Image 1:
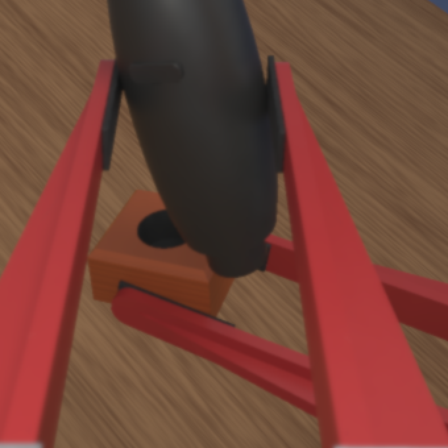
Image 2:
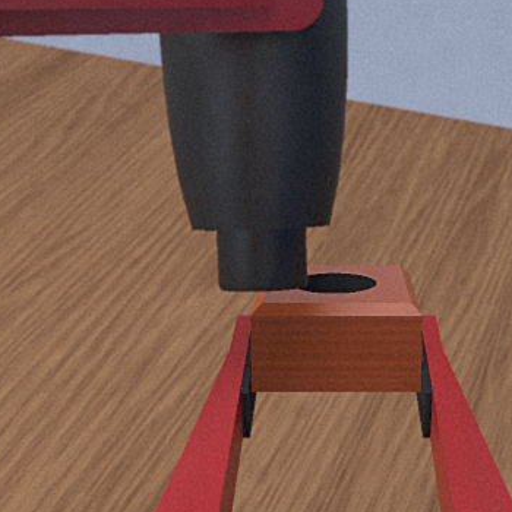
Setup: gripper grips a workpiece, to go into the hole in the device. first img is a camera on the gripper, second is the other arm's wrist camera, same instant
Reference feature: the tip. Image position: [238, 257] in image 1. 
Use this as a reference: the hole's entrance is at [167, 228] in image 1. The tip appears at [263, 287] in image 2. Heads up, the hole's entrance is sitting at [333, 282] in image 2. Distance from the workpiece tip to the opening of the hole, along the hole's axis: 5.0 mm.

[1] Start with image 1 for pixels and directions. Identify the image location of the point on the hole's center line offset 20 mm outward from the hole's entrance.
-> [161, 165]

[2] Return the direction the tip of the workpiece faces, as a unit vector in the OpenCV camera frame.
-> [0.21, 0.90, 0.37]

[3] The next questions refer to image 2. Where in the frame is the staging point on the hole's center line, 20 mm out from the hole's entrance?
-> [333, 180]

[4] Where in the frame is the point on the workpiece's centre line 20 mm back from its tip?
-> [259, 168]

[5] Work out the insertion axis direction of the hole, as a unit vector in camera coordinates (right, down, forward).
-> [0.00, 0.98, 0.20]

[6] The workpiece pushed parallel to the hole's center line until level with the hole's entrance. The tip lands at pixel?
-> [263, 316]

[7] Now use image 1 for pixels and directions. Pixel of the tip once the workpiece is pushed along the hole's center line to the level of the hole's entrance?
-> [239, 274]

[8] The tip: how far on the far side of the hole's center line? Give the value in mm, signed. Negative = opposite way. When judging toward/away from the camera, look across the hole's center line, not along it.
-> -20

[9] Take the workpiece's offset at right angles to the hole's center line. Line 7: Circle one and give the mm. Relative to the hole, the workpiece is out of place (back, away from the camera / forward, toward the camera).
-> Forward, toward the camera, 20 mm

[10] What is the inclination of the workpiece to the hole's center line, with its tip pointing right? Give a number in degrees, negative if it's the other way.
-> +9

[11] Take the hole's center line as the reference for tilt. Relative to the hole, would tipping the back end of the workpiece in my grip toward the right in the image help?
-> Yes

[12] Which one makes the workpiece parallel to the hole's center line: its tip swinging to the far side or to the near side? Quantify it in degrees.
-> 2 degrees to the far side

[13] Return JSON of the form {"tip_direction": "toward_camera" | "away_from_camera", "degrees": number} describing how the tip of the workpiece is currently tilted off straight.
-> {"tip_direction": "toward_camera", "degrees": 2}

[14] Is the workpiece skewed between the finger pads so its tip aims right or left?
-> Right

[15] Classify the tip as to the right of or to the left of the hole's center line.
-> Right

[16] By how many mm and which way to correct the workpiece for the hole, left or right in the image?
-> 17 mm left

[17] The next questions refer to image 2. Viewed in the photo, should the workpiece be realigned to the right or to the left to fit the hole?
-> Right

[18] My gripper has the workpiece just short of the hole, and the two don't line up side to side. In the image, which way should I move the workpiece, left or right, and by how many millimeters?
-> Right, 13 mm
